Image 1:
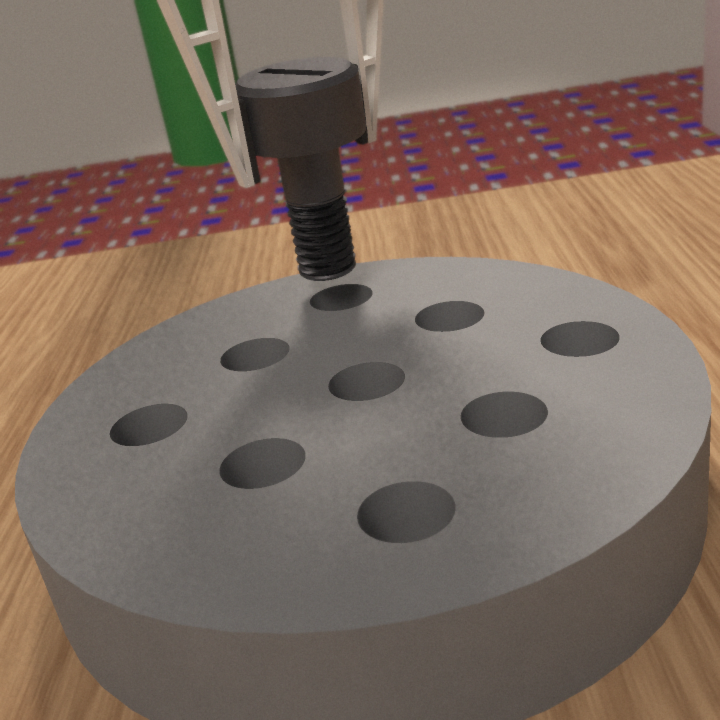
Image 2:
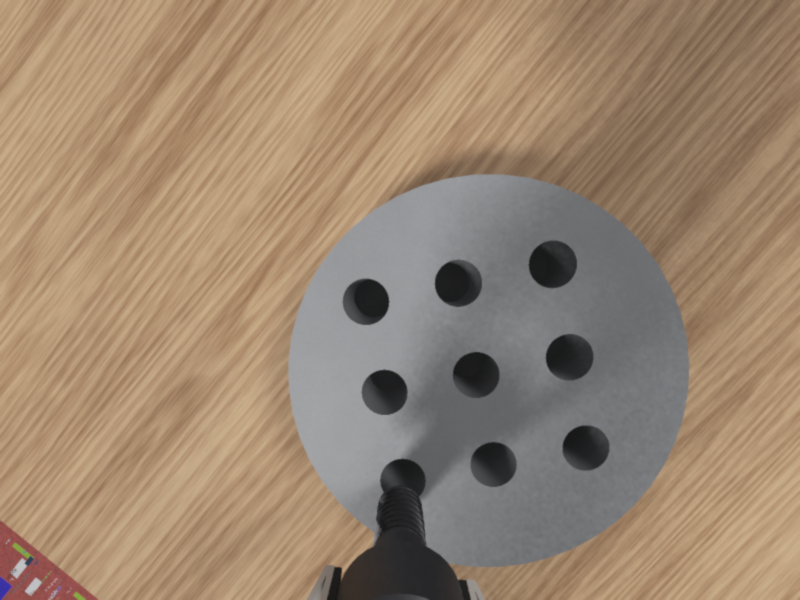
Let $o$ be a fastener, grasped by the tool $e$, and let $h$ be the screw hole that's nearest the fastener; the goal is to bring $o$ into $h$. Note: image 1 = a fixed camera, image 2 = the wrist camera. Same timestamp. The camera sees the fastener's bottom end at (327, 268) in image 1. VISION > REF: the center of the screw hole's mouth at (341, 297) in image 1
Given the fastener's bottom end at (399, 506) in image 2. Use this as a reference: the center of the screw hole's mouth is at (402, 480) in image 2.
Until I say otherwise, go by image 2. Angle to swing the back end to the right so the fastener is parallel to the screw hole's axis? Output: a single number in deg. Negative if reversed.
-1
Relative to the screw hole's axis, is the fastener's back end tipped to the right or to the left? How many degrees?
1° right
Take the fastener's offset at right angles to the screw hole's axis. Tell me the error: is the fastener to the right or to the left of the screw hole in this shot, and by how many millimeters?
To the left, 1 millimeter
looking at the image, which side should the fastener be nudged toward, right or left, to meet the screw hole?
right
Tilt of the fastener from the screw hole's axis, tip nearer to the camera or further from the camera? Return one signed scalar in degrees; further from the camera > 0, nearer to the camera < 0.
3
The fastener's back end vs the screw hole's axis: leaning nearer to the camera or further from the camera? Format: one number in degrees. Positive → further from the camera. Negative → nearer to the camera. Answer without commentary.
-3
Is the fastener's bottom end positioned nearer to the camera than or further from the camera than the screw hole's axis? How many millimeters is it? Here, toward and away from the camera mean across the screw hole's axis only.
6 mm further
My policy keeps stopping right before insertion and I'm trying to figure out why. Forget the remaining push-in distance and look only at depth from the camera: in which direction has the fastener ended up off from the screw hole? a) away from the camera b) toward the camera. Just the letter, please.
a
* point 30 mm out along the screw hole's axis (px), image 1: (326, 210)
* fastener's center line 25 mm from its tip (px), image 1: (315, 197)
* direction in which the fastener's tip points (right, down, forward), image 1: [0.14, 0.85, 0.51]
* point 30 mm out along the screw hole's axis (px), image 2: (401, 530)
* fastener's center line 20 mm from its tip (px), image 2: (399, 541)
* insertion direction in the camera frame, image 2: [0.03, -0.05, 1.00]
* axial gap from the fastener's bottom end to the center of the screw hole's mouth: 8 mm
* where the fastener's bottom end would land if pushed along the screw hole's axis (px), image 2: (400, 494)
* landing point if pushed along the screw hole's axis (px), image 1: (331, 291)
